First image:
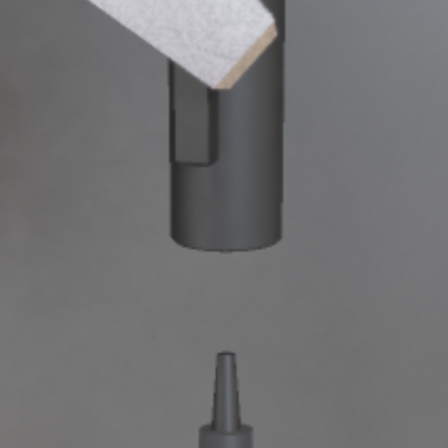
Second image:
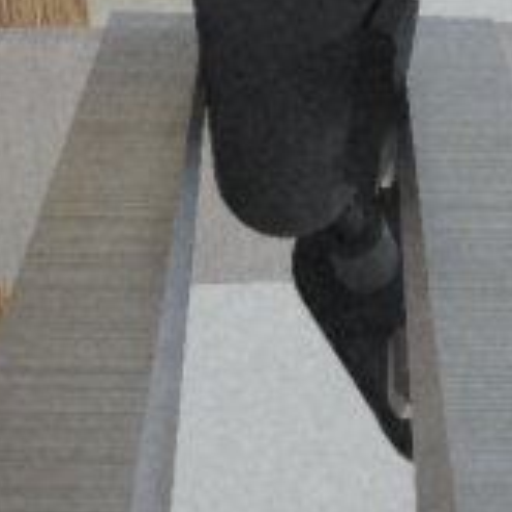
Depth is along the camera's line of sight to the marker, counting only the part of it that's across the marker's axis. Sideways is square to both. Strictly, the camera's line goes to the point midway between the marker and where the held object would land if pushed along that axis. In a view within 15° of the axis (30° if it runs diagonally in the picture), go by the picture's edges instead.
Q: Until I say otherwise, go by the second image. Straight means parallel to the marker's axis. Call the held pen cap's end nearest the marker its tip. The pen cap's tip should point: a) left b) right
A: b

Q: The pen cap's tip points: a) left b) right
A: a

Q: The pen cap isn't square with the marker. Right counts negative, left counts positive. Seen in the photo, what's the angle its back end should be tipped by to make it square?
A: 7°

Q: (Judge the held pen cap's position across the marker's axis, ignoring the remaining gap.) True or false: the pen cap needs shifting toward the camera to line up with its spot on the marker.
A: True

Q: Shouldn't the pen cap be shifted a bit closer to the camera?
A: Yes

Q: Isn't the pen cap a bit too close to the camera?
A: No

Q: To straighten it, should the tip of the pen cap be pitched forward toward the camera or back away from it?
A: The tip should be pitched forward toward the camera.

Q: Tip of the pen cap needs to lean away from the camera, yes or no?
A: No

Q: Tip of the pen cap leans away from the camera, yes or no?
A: Yes

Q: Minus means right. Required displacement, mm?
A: -3 mm

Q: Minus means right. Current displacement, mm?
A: 3 mm
